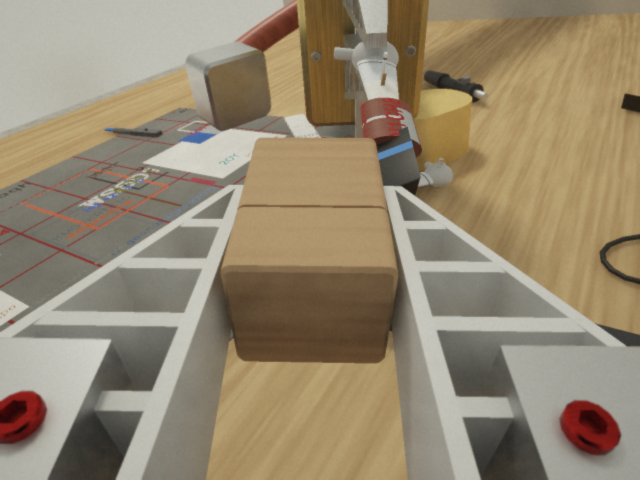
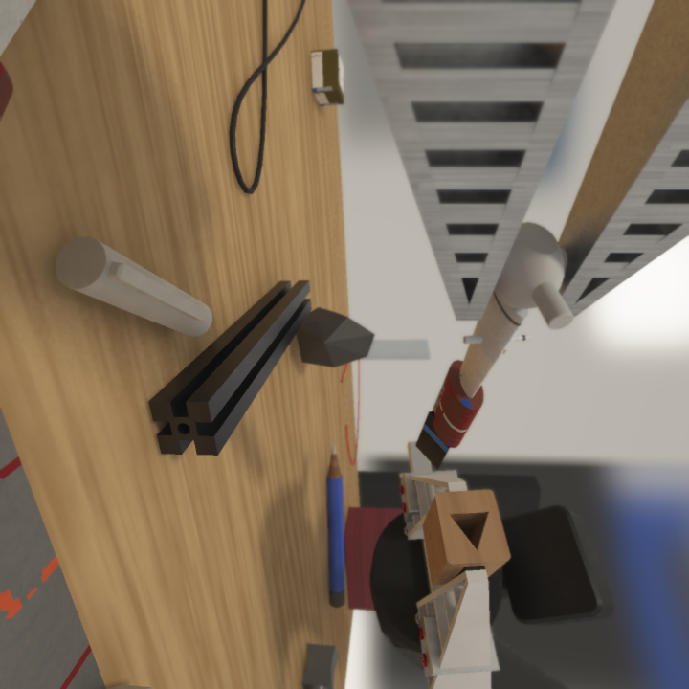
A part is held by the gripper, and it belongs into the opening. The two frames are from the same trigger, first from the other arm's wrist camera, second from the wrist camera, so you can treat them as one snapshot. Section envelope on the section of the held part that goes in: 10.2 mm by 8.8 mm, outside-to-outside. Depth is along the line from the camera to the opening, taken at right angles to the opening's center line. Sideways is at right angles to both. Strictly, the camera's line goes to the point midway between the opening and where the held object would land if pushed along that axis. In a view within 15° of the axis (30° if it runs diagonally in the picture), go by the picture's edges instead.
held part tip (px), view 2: (432, 452)
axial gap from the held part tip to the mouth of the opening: 11.9 mm
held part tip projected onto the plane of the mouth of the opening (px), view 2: (427, 467)
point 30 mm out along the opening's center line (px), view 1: (318, 115)
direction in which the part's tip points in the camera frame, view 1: [-0.02, 0.68, -0.73]
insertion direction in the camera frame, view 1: [-0.02, 0.64, -0.77]
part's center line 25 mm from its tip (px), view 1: (391, 137)
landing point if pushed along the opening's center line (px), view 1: (410, 229)
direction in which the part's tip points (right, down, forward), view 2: [-0.06, 0.63, 0.77]
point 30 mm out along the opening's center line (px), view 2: (496, 490)
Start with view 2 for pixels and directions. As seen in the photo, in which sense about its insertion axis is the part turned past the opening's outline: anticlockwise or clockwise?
anticlockwise
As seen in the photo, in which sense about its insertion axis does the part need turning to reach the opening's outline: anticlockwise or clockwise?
clockwise
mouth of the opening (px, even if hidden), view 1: (315, 184)
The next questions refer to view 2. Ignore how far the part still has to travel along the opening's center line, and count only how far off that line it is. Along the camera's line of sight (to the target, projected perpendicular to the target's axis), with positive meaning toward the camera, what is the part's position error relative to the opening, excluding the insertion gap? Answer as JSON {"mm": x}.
{"mm": -9.3}
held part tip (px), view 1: (402, 195)
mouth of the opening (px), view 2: (471, 524)
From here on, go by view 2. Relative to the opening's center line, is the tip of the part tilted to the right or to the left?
left
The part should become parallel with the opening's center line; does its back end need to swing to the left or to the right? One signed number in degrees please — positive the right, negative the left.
-3
